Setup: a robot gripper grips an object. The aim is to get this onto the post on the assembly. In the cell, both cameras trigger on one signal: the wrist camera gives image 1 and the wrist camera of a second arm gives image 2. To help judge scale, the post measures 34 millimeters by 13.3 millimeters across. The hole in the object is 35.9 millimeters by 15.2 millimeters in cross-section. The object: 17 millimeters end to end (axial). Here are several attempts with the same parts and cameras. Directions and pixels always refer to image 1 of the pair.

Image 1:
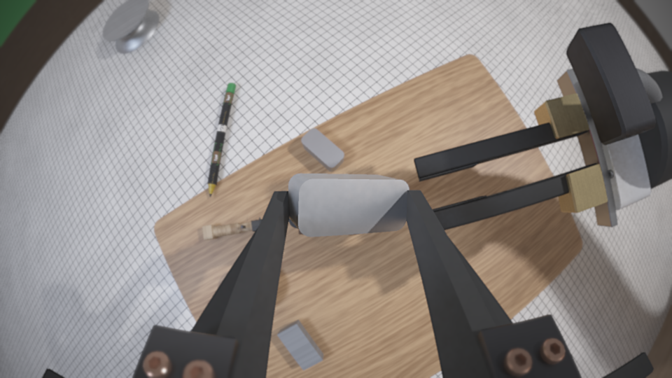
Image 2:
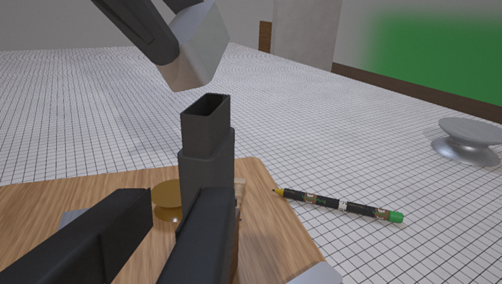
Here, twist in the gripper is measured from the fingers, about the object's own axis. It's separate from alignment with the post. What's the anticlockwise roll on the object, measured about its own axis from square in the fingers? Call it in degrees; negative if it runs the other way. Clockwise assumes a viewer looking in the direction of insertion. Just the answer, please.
-3

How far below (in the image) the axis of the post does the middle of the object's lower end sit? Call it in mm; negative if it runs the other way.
-0.8

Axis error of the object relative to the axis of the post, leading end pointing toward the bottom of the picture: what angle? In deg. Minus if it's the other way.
-18
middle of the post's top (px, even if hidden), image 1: (325, 206)
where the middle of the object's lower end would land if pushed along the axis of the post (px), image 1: (338, 204)
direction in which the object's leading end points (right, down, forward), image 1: [-0.35, -0.15, 0.93]

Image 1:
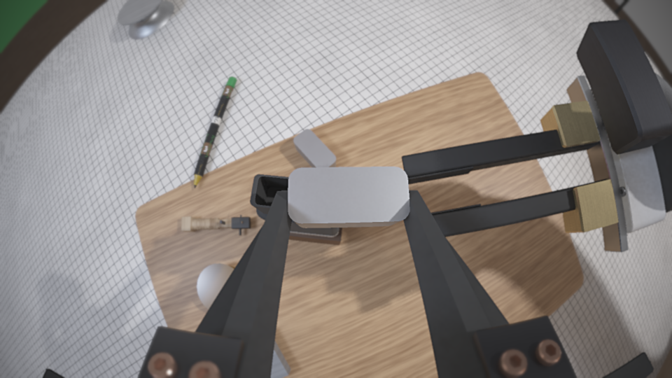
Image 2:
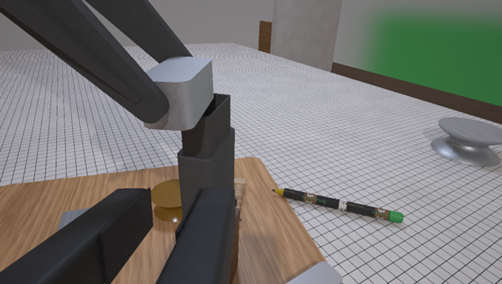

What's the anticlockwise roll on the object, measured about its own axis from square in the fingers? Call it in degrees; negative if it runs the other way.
1

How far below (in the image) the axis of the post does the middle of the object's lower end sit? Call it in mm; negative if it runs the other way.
4.5

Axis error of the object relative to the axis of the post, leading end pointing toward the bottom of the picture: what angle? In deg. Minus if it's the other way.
-1
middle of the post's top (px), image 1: (293, 193)
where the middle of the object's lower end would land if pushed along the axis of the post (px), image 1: (345, 205)
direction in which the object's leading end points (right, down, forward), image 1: [-0.02, 0.22, 0.98]

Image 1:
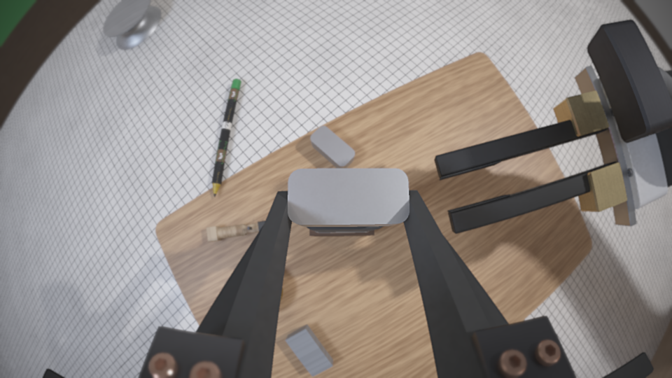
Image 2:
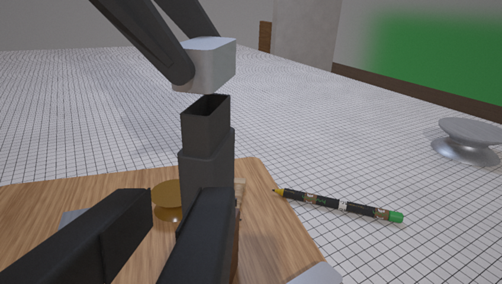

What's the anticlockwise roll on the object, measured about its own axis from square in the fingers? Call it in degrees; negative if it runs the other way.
0

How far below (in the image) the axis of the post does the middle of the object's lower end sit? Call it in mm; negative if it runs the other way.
0.0

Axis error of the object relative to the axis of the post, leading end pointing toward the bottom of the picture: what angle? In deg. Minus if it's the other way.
0
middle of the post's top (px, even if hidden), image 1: (346, 205)
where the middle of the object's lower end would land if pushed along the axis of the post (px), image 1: (346, 205)
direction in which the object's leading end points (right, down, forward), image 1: [0.00, 0.17, 0.99]
